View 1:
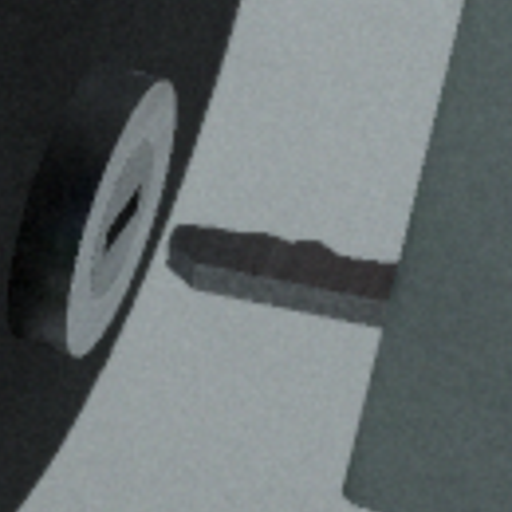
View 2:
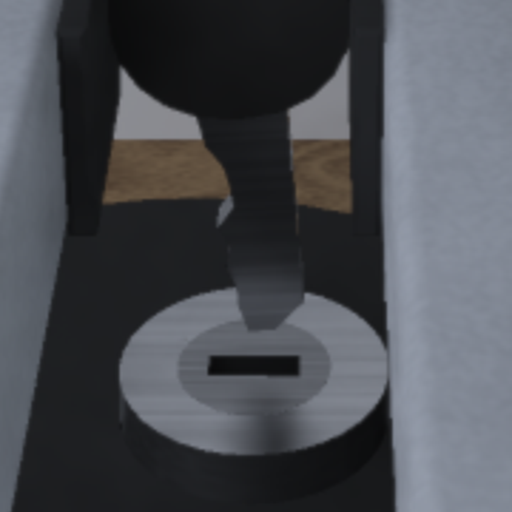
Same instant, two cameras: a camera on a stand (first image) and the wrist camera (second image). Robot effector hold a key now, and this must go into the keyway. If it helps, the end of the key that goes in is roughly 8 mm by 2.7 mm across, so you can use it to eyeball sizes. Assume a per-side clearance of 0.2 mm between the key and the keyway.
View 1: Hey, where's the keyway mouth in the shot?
(122, 219)

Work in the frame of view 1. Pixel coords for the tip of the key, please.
(171, 244)

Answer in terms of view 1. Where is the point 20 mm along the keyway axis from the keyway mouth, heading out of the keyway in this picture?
(350, 290)

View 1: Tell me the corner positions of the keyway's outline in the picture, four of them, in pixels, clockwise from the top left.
(141, 181), (136, 210), (102, 258), (107, 229)

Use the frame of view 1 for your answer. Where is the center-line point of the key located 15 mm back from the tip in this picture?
(348, 280)

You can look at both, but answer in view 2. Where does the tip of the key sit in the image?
(261, 320)

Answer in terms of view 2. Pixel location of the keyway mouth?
(254, 366)

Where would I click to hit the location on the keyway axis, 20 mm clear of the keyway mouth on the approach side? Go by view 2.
(251, 178)

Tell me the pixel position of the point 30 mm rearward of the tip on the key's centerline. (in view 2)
(233, 40)

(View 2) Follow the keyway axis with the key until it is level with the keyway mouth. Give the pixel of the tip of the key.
(262, 363)

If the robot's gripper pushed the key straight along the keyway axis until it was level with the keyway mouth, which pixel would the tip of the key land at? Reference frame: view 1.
(118, 227)

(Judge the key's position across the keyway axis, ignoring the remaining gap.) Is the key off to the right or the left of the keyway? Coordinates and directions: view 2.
It's off to the right.

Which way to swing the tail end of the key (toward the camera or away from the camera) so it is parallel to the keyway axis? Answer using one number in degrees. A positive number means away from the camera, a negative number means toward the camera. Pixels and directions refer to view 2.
+4

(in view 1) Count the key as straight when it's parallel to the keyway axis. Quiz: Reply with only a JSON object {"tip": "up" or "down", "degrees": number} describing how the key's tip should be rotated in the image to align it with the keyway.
{"tip": "up", "degrees": 6}

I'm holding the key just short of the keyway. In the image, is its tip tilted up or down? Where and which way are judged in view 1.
Down
